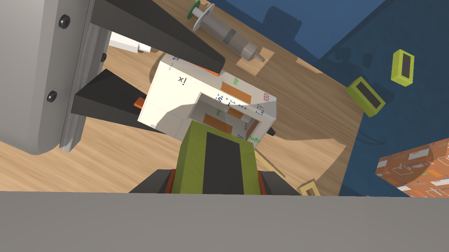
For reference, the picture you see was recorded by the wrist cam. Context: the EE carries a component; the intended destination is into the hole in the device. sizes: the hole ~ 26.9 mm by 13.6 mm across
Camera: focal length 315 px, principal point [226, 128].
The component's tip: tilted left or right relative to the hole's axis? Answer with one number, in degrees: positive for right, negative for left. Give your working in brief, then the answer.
Tip at [216, 143]
20 mm back along its center line: [216, 174]
If it were straight, that would be at [207, 177]
The difference has a component of 7.5 px right
At about 2.9 px/mm, that's 7.5 / 2.9 = 2.6 mm
Its rear end leans asin(2.6 / 20) = 7° that way, so its tip points left
So: -7
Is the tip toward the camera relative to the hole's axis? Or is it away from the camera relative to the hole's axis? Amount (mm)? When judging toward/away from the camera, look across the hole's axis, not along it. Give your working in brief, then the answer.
Tip at [216, 143], hole at [223, 120]
Gap along the axis ≈ 10.9 mm
Pushed straight in, it lands at [220, 128]
Its miss has a component of 8.1 px away from the camera
Scale that way ≈ 1.95 px/mm
Offset = 8.1 / 1.95 = 4.2 mm
So: Away, 4.2 mm
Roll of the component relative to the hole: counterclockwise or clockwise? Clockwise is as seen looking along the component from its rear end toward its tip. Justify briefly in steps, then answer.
Across its tip, its midline runs from [188, 132] to [244, 153]
Matched to the hole, that would run from [188, 131] to [244, 154]
So it's rolled about 2° counterclockwise
So: Counterclockwise
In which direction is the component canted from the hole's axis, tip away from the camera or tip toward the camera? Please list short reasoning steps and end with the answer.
If it were straight, the component would be seen about 38° from end-on
It's seen about 33° from end-on
Its rear end leans 38 - 33 = 5° toward the camera, so its tip points away from the camera
So: Away
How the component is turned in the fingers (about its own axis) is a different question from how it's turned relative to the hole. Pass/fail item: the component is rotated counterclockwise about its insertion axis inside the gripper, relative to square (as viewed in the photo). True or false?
False
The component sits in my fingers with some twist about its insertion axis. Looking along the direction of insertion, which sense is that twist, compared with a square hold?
Clockwise
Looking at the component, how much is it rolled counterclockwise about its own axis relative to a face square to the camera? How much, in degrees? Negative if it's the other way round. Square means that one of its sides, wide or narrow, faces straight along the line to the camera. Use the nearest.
-22
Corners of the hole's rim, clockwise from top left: [201, 93], [259, 122], [244, 145], [188, 118]
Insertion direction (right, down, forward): [0.13, -0.55, 0.82]
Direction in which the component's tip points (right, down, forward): [-0.02, -0.50, 0.87]
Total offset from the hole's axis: 4.2 mm
